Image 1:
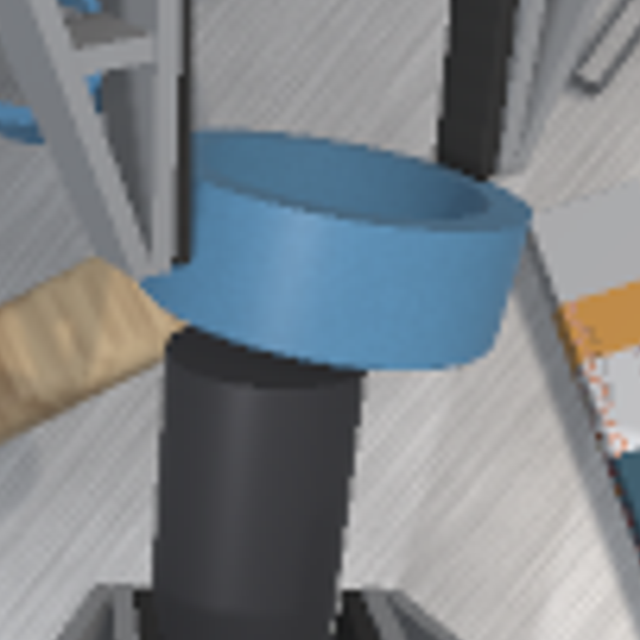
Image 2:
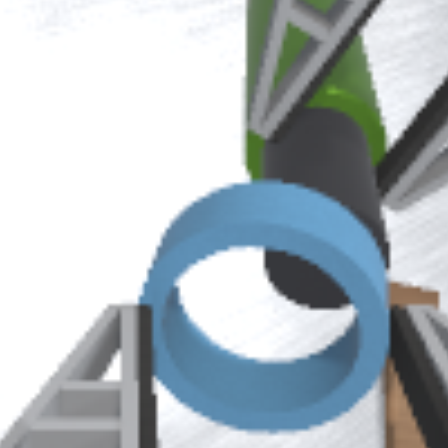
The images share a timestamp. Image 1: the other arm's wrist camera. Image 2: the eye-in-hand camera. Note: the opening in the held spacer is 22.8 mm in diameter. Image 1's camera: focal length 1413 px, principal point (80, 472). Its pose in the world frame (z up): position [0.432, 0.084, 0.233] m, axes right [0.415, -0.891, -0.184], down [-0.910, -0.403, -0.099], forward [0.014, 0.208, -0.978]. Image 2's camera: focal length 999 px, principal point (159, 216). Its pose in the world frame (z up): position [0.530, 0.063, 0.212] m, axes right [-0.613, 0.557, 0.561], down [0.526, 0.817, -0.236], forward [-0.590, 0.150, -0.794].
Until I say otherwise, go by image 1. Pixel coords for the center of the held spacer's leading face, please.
(313, 304)
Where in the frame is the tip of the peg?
(265, 351)
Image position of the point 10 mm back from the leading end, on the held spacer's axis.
(340, 182)
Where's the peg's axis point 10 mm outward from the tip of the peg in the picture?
(277, 225)
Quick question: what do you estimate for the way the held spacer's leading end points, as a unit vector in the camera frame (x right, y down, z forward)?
[-0.14, 0.90, 0.42]
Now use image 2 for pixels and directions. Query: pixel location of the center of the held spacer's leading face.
(267, 285)
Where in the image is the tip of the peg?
(326, 259)
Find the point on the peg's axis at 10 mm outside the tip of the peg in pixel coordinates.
(332, 307)
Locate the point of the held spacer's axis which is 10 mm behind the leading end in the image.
(260, 331)
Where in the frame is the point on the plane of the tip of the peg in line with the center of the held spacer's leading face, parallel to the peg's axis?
(267, 277)
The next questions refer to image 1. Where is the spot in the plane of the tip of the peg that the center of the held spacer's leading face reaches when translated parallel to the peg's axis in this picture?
(310, 324)
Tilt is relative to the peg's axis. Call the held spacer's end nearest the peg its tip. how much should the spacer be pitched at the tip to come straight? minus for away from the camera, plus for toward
-2°
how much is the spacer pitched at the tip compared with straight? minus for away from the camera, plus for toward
+2°
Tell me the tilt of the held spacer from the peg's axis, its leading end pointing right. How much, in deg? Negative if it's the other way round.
-6
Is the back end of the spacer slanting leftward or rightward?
It slants rightward.
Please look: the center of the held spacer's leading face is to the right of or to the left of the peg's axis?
right
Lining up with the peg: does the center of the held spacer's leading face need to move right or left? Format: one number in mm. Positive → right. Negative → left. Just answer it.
-3.3
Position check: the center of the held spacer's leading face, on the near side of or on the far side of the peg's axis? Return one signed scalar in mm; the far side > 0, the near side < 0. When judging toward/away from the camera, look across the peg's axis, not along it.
7.0
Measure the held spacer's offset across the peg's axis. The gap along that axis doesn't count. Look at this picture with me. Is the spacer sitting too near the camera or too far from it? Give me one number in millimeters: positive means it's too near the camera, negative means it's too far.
-7.0 mm
